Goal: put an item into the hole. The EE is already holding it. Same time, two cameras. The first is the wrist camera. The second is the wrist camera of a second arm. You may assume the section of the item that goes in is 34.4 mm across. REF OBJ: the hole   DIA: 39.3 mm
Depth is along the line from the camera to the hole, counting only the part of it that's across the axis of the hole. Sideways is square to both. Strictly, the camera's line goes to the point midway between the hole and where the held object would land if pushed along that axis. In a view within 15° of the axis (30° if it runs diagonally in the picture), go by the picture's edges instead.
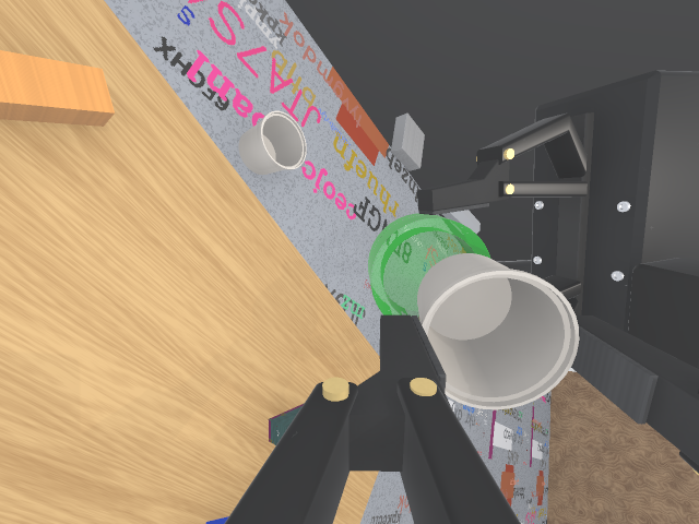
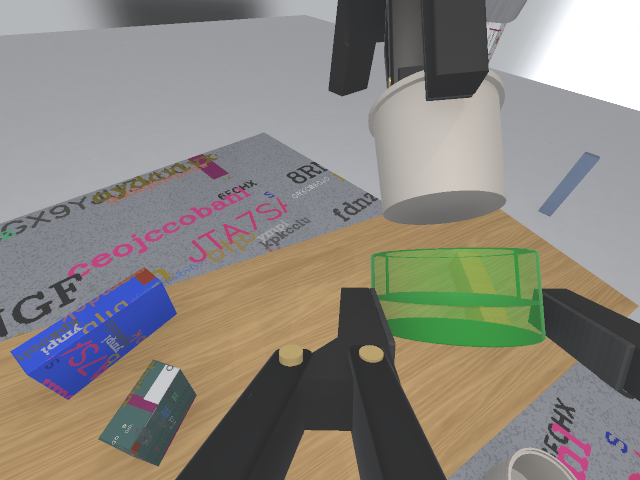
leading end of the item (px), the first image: (464, 298)
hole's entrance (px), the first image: (431, 279)
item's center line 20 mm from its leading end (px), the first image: (481, 322)
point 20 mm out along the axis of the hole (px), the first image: (446, 295)
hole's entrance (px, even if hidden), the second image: (446, 253)
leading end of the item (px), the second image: (440, 210)
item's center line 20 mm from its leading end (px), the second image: (434, 150)
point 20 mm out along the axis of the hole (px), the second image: (443, 194)
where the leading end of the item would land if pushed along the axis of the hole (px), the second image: (442, 252)
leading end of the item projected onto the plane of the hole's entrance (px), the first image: (453, 288)
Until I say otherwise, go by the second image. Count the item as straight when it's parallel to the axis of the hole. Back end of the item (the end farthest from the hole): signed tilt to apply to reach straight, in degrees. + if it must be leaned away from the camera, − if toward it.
-4°
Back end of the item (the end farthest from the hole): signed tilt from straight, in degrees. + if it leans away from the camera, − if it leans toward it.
4°
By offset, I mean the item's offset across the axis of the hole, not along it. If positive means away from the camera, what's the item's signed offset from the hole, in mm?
-10 mm
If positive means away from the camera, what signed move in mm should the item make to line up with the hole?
+10 mm
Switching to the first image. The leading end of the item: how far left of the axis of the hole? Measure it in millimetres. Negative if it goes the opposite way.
-9
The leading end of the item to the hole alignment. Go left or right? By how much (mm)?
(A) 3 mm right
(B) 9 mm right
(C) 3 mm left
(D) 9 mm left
D
